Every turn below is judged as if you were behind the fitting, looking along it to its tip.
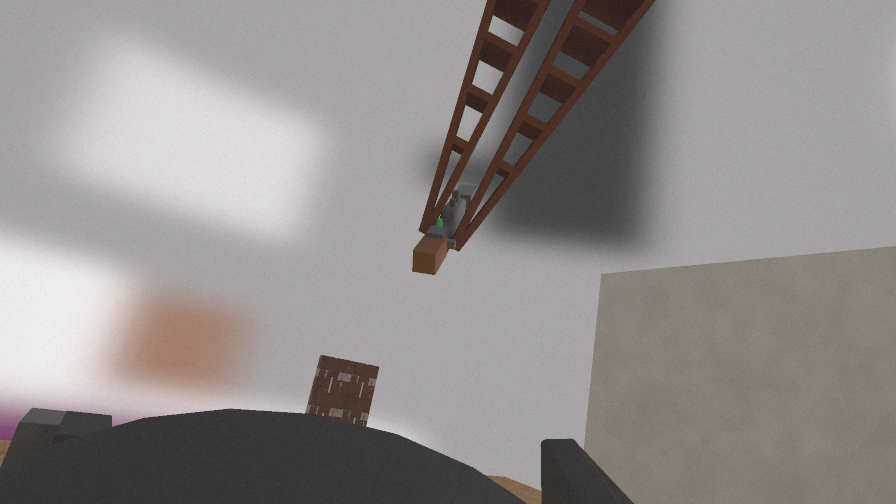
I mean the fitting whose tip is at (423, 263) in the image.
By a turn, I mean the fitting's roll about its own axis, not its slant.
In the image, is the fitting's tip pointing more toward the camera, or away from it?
Toward

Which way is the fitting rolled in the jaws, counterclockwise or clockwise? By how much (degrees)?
22° clockwise

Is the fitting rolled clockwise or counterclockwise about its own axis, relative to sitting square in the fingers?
Clockwise
